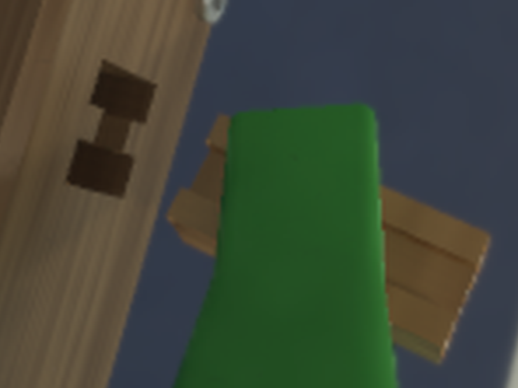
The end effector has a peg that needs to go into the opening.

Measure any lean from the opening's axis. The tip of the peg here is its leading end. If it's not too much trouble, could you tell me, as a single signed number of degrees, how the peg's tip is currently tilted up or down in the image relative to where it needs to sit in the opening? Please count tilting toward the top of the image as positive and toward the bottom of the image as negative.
+10°

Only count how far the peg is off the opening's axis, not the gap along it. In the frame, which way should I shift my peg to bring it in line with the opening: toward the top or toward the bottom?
top

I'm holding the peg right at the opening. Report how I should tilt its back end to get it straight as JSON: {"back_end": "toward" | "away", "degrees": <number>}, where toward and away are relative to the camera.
{"back_end": "toward", "degrees": 10}

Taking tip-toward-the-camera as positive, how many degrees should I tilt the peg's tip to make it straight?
-10 degrees

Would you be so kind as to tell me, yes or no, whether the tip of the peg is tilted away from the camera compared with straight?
No
